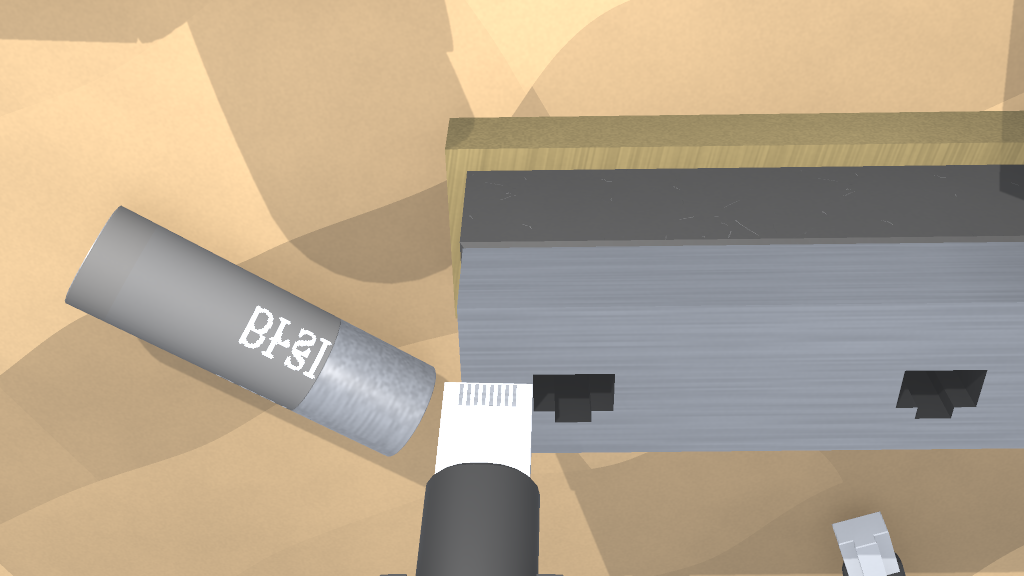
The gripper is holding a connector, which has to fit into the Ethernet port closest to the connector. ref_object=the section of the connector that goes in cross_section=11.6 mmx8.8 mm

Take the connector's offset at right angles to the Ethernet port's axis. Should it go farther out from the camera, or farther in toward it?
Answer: Farther out from the camera, 9.5 mm.
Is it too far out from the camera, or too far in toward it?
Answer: Too far in toward the camera, 9.5 mm.
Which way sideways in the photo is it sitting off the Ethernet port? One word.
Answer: left
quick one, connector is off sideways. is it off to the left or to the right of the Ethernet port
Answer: to the left
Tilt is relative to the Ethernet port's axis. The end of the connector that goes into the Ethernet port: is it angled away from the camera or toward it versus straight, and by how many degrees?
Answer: Toward the camera, 12°
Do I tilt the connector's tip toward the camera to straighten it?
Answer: No.
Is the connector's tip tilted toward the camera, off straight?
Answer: Yes.
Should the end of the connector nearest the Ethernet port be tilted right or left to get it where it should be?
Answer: left
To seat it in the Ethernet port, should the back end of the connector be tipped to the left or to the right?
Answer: right
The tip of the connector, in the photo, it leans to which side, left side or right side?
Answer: right
